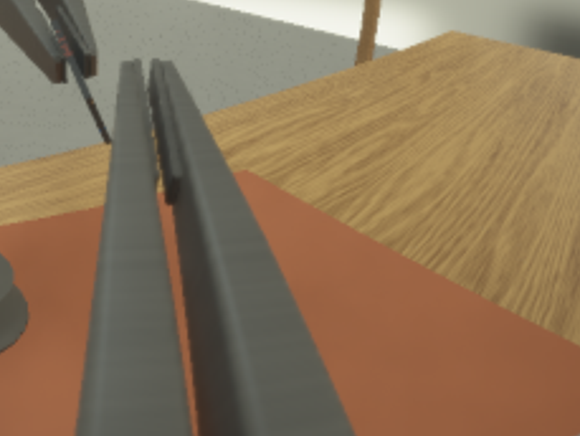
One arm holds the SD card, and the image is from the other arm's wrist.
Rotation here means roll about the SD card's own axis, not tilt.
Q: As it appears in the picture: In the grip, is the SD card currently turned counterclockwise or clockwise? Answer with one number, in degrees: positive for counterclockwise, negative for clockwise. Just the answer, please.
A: 20
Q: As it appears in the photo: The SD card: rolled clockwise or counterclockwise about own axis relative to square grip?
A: Counterclockwise
